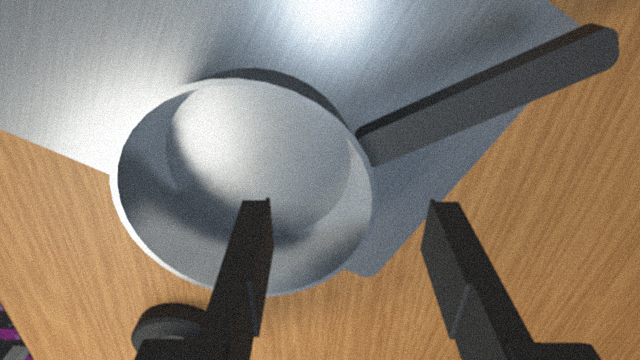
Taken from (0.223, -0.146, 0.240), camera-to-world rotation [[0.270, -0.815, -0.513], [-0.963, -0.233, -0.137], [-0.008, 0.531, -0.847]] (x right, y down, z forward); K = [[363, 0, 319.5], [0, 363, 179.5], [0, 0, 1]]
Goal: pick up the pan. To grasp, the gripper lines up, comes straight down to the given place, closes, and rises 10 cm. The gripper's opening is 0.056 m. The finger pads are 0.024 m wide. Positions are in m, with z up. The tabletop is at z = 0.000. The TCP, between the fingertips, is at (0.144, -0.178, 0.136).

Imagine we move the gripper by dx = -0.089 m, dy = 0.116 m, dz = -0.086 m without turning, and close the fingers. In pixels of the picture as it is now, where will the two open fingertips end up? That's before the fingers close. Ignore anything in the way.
(86, 205) and (172, 205)

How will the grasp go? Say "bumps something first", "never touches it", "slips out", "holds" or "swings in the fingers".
swings in the fingers
